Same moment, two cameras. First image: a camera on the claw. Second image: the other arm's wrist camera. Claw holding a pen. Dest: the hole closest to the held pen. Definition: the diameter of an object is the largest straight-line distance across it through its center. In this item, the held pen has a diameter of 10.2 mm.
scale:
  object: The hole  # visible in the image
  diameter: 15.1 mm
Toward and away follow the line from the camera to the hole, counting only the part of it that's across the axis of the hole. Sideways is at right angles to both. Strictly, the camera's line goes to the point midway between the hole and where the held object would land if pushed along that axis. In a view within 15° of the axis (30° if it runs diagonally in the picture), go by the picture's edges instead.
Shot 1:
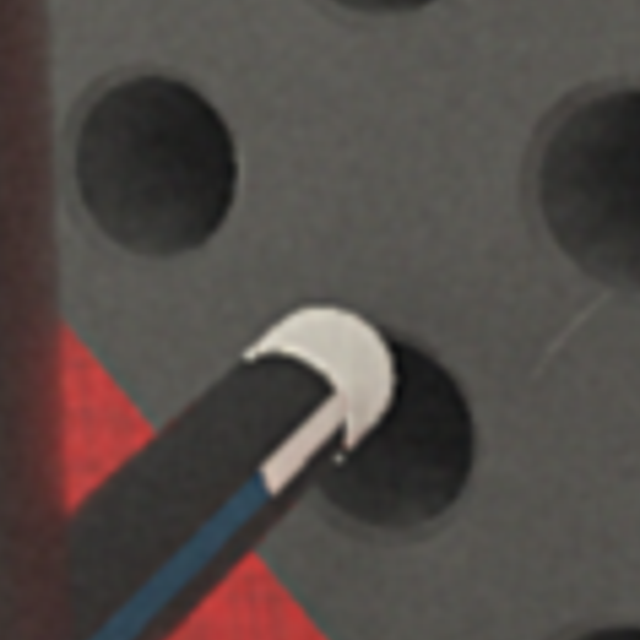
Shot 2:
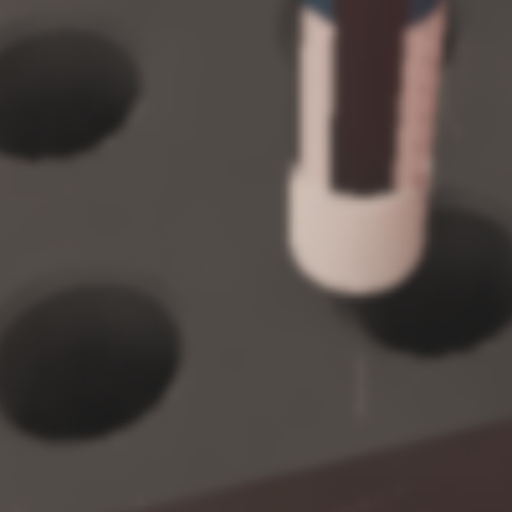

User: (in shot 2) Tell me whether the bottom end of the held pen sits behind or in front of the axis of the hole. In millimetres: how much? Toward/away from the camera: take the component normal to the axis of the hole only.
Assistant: behind, 2.1 mm

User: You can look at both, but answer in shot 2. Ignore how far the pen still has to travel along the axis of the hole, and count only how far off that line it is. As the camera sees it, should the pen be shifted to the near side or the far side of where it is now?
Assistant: the near side

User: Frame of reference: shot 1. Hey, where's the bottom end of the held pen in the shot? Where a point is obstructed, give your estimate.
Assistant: (331, 368)

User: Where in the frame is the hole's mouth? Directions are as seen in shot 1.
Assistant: (377, 436)

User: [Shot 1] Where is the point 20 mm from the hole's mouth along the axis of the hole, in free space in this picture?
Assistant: (264, 484)

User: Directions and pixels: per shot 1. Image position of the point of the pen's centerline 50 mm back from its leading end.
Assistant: (93, 597)

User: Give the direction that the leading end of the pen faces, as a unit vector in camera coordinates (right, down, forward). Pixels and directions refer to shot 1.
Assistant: [0.44, -0.19, 0.88]

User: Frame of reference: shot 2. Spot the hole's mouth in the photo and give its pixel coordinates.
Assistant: (436, 272)

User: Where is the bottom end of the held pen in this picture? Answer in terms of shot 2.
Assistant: (357, 247)

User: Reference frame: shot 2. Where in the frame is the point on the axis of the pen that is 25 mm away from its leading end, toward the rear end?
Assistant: (368, 36)

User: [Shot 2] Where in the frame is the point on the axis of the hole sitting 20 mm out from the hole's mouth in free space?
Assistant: (405, 123)

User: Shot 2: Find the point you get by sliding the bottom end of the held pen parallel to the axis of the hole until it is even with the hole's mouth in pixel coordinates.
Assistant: (362, 267)

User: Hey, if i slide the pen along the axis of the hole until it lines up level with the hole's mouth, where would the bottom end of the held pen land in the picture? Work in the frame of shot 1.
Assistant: (347, 362)

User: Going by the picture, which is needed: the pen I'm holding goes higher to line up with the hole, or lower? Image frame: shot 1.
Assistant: lower

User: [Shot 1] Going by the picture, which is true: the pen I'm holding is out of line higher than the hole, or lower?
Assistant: higher
